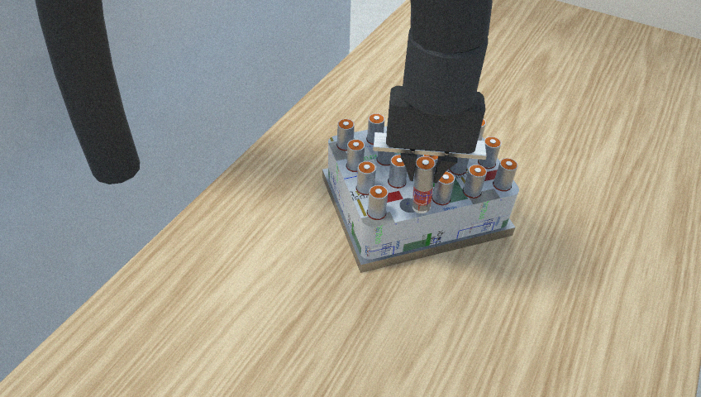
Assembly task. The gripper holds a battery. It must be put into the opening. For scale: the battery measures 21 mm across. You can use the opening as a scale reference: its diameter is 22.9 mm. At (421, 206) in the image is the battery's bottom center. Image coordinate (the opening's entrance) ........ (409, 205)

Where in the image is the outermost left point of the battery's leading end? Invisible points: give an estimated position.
(412, 205)
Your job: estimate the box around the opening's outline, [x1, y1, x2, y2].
[399, 198, 419, 212]
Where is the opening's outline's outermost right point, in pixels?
(419, 206)
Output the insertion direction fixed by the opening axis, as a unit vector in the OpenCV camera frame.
[-0.03, 0.68, 0.73]
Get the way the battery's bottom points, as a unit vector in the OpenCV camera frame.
[0.03, 0.67, 0.75]
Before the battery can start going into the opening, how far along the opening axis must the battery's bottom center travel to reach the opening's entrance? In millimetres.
8.2 mm
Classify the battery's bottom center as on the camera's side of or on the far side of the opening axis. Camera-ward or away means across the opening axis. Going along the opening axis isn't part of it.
Camera's side
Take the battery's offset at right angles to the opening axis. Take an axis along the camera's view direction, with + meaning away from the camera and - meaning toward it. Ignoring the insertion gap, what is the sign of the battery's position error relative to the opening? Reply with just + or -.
-
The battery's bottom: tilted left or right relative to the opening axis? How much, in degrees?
Right, 3°
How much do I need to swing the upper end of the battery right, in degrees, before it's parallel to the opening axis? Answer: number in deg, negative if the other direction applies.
3
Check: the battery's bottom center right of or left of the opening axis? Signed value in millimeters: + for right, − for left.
13.7
